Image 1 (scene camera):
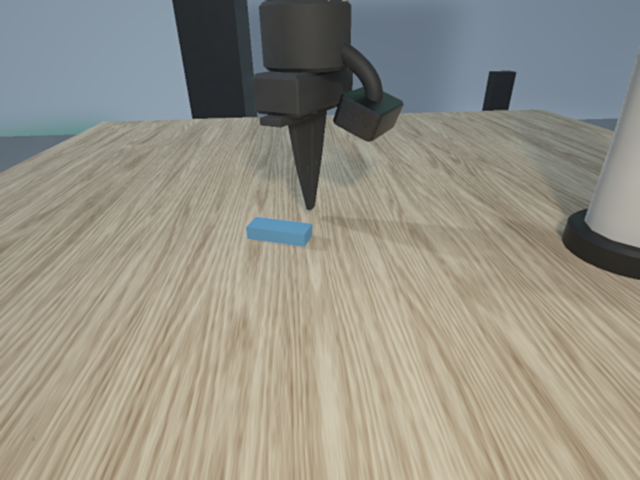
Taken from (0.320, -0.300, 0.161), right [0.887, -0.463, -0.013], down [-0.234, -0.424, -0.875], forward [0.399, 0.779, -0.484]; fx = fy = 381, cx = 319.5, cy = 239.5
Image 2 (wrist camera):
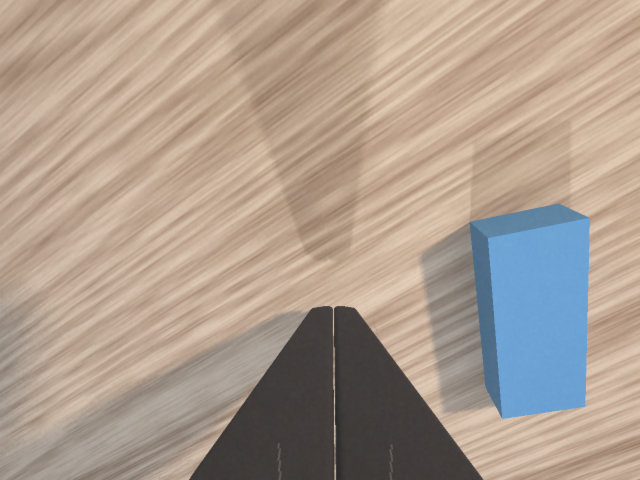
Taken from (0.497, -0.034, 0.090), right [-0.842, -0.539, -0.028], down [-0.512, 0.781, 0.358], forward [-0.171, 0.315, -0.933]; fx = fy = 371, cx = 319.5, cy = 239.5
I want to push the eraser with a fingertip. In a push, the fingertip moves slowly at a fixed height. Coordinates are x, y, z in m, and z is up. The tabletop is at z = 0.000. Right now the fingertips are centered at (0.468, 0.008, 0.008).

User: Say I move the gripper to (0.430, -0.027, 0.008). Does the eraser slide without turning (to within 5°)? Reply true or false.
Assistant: false
